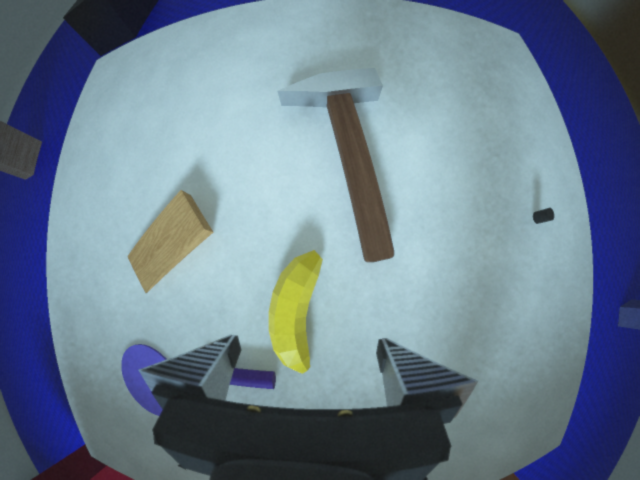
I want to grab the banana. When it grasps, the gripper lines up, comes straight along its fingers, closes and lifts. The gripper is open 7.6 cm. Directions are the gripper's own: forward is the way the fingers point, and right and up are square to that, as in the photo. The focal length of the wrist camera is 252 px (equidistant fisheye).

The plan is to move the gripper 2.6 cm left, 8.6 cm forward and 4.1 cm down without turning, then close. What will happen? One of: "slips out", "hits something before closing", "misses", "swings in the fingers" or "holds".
holds

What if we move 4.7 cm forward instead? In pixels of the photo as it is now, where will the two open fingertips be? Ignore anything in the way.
(258, 299) and (365, 300)

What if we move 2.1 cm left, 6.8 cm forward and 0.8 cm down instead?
(241, 292) and (335, 294)

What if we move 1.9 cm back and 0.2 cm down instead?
(231, 369) and (382, 373)

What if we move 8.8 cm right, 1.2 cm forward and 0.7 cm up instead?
(394, 322) and (498, 311)
